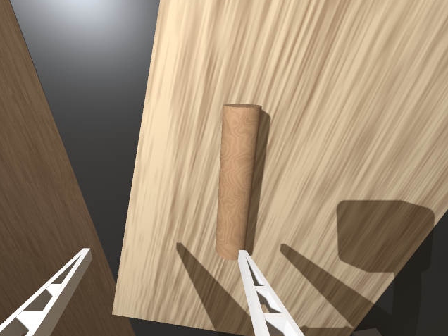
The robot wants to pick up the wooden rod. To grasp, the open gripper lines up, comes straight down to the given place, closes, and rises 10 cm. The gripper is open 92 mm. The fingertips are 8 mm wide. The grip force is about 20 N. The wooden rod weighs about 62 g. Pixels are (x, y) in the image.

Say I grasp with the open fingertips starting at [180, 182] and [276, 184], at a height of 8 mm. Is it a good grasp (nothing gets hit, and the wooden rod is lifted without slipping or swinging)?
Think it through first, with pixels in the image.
Way in: clear.
The fingers overlap it by 23 mm from their tips.
Width at the pads: 29 mm
Once gripped, the pads press on it head-on.
Weight: about 62 g
Center of mass: [235, 186], 0 mm horizontally from the middle of where it's gripped
The pads can hold that.
Answer: Yes.
